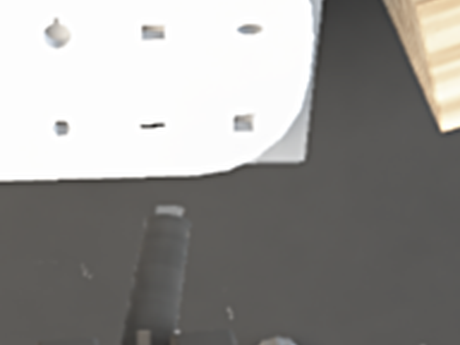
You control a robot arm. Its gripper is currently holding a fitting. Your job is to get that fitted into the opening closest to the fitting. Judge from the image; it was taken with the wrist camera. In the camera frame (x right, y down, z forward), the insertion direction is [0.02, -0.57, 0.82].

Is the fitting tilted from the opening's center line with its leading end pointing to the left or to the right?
Right
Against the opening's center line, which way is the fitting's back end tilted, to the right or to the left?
Left
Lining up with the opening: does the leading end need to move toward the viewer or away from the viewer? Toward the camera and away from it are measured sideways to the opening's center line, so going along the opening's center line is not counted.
Toward
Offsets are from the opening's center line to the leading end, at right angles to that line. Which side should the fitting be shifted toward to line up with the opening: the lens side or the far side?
the lens side
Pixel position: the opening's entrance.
(152, 125)
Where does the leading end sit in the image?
(169, 207)
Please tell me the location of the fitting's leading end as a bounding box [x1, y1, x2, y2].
[156, 205, 183, 210]
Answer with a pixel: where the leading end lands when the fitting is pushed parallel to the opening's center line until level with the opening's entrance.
(162, 147)
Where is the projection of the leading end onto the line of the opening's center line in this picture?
(159, 185)
